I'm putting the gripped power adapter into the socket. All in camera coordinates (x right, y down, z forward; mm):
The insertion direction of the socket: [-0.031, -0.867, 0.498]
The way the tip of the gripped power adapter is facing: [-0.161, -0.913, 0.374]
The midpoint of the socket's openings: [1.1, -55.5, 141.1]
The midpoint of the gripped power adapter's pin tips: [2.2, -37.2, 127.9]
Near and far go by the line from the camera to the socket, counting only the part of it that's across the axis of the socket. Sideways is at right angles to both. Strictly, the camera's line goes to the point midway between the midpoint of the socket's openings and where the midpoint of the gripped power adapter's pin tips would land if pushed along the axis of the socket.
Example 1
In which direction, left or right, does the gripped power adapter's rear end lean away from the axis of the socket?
right
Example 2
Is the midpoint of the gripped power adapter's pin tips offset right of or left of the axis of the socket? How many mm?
right, 0.6 mm
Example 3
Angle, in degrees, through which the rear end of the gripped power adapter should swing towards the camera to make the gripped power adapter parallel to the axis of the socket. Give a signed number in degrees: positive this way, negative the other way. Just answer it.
8
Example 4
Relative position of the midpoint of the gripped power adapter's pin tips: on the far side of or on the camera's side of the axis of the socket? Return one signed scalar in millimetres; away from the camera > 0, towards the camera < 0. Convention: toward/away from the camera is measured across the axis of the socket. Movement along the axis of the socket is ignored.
-2.3
